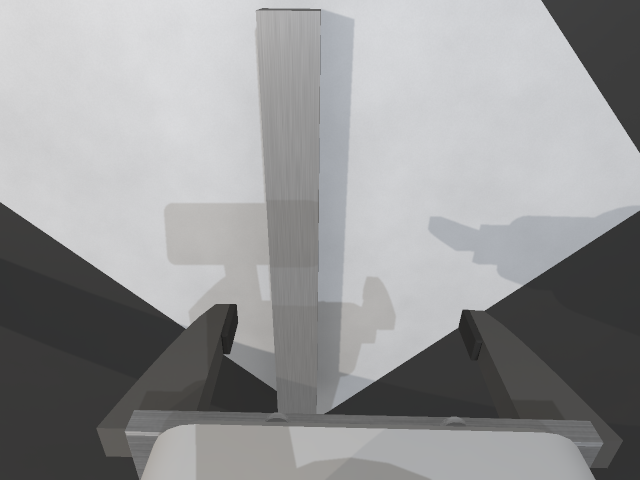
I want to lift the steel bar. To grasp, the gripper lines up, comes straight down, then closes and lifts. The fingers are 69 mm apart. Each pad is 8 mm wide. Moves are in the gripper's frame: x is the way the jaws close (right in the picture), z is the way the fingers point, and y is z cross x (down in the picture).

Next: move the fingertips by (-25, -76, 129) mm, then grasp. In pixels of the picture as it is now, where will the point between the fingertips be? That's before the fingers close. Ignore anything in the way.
(292, 16)

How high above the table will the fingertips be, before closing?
4 mm

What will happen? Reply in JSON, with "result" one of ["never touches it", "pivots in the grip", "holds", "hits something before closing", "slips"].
{"result": "pivots in the grip"}
